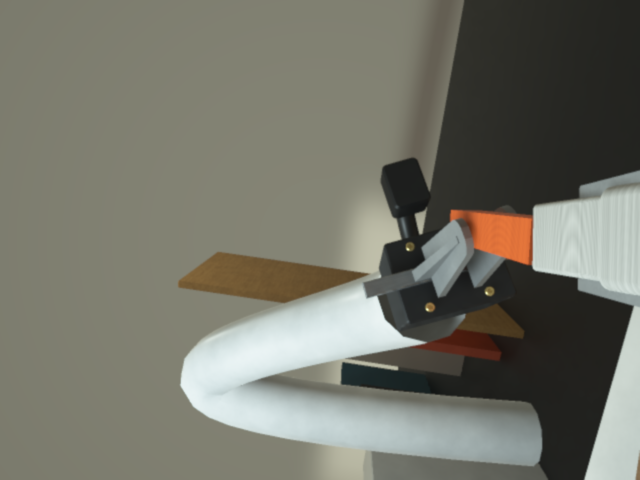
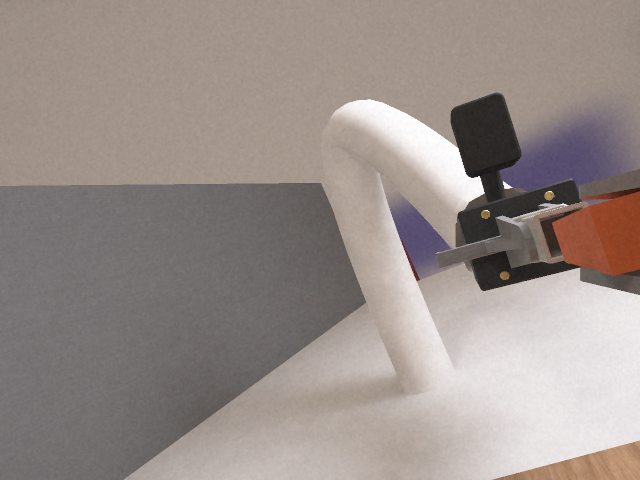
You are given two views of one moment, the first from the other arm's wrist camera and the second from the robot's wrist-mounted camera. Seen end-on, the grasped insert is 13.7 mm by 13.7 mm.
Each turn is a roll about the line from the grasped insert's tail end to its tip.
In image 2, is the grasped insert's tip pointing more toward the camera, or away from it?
away
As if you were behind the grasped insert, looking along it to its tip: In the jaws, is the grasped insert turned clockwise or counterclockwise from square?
counterclockwise
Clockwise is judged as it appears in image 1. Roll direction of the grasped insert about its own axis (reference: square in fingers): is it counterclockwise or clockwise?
clockwise
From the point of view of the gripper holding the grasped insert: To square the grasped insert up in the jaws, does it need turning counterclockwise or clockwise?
clockwise
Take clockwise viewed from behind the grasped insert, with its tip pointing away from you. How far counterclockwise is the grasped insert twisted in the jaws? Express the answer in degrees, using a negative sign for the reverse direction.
16.3
